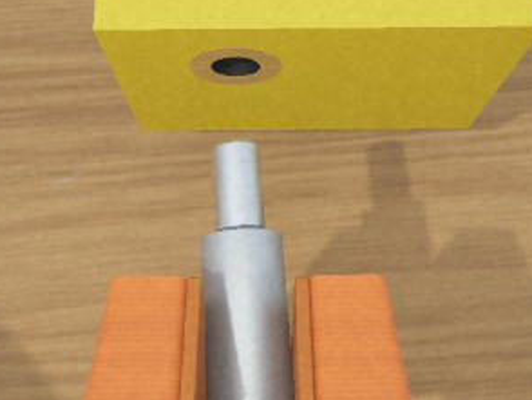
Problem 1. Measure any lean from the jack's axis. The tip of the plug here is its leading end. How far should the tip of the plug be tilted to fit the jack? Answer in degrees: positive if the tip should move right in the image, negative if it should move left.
+4°
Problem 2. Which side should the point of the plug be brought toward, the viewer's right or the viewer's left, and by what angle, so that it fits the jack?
The viewer's right, 4°
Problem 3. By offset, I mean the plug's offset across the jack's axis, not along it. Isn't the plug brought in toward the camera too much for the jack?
Yes
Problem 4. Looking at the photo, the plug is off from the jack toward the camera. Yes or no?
Yes
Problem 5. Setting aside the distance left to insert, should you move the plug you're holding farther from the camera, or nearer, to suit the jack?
Farther
